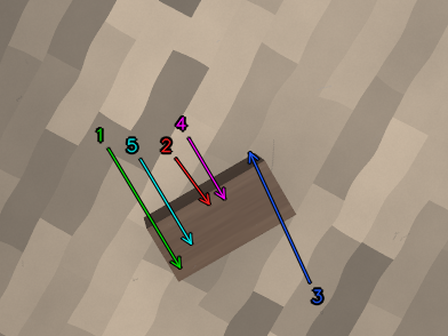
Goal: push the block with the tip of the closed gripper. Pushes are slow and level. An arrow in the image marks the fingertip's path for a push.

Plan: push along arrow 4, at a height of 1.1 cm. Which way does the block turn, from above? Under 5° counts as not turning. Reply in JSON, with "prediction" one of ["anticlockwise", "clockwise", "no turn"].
{"prediction": "clockwise"}
